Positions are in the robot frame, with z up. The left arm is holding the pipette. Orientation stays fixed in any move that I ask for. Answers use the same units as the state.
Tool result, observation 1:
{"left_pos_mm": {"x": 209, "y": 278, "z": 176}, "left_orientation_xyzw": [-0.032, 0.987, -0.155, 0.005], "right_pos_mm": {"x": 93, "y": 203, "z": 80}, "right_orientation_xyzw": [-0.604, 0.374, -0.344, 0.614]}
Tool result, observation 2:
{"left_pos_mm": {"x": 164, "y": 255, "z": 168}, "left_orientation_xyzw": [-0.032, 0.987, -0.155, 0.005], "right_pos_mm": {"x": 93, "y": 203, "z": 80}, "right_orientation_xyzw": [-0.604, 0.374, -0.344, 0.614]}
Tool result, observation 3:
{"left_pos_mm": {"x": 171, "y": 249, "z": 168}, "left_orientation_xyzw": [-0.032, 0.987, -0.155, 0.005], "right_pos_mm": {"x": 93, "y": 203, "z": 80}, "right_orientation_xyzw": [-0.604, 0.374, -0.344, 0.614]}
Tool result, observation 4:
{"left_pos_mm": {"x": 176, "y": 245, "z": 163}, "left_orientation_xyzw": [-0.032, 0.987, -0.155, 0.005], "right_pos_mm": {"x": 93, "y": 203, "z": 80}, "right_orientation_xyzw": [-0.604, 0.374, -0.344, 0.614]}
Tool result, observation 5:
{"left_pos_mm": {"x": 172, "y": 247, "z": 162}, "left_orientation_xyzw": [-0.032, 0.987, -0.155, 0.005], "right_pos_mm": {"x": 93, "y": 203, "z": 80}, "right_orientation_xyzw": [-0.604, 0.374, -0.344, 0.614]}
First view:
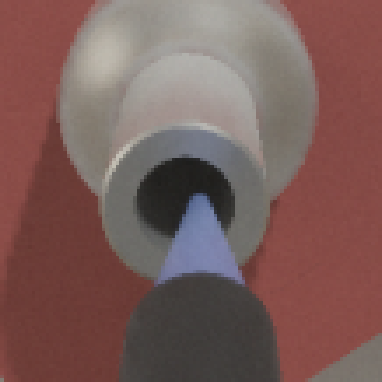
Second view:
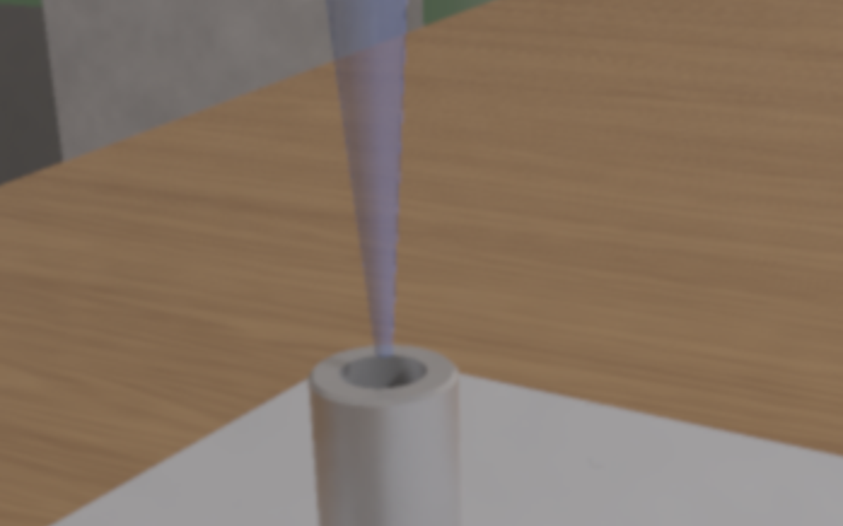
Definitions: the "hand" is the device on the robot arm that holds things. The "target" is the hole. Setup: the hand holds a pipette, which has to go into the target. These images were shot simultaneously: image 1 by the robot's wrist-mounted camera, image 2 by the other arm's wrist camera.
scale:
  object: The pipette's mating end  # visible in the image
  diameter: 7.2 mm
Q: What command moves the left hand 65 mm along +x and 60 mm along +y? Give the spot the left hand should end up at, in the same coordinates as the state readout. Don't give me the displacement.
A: {"x": 237, "y": 307, "z": 162}
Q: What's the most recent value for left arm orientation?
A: [-0.032, 0.987, -0.155, 0.005]
